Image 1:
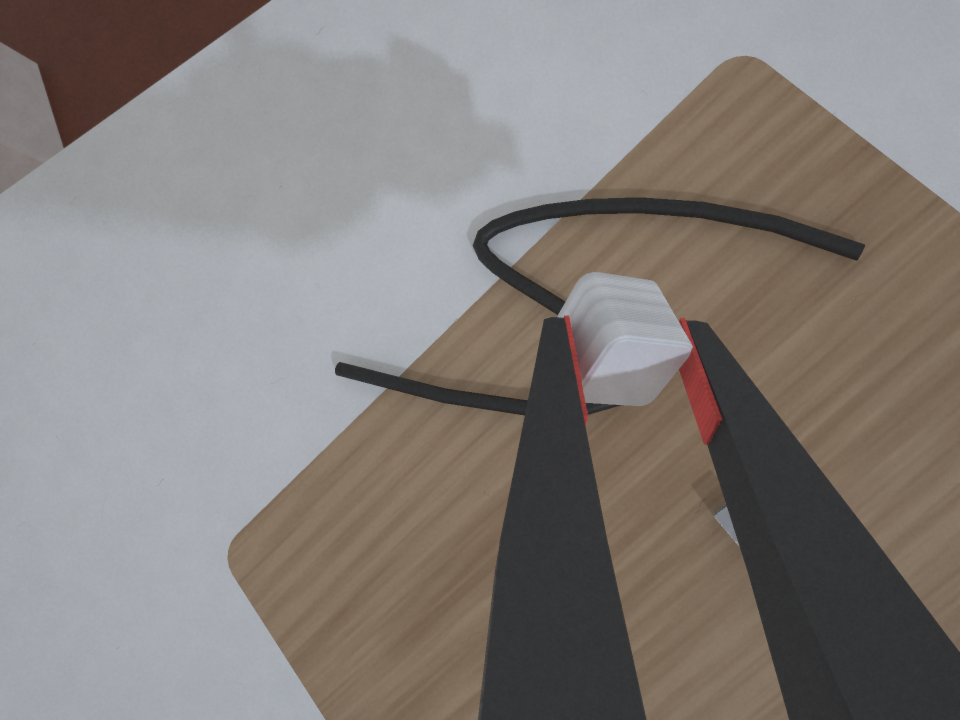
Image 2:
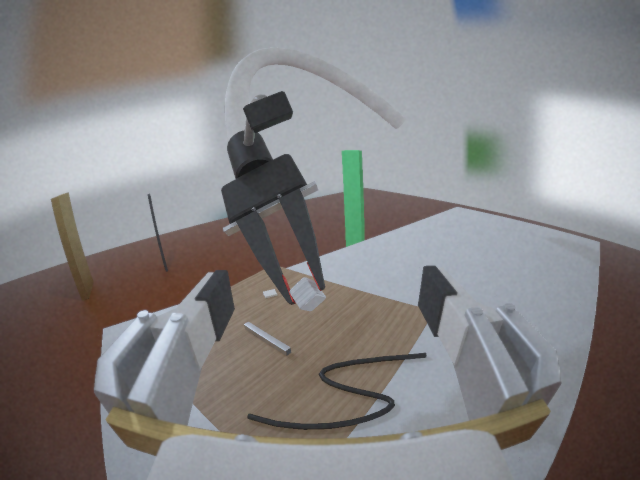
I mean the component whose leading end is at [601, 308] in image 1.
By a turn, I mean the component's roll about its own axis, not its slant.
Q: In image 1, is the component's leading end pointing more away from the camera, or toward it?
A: away
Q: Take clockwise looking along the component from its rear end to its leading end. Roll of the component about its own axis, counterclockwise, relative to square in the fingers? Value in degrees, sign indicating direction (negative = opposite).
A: -16
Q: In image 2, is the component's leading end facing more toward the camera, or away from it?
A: toward
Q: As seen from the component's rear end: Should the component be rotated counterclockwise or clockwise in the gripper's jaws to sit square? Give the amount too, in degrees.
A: counterclockwise, 16°
